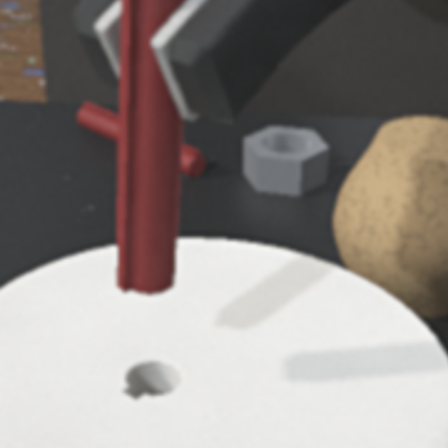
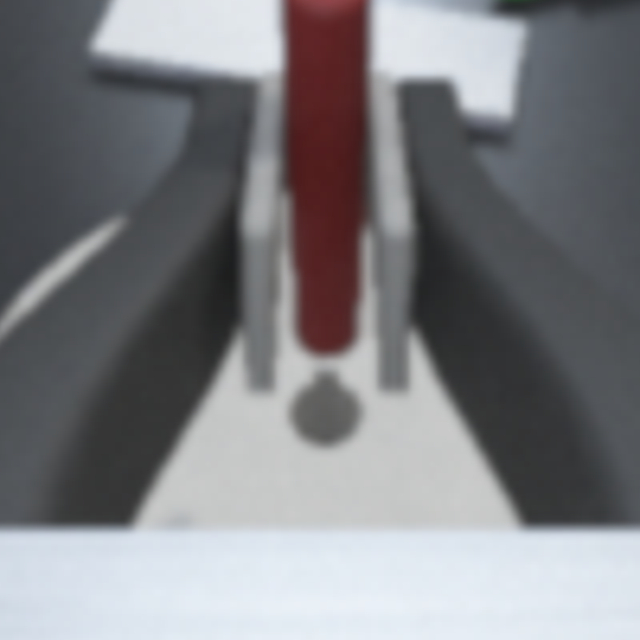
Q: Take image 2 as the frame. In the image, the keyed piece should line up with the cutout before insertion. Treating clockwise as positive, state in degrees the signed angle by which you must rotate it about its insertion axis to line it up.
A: -14°
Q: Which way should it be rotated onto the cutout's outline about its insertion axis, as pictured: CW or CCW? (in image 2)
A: CCW
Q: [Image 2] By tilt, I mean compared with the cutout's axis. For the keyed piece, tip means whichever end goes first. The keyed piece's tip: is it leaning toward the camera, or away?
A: away
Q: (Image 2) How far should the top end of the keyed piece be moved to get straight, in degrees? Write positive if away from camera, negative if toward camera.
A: +4°
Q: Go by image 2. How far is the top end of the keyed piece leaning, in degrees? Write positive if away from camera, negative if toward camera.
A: -4°
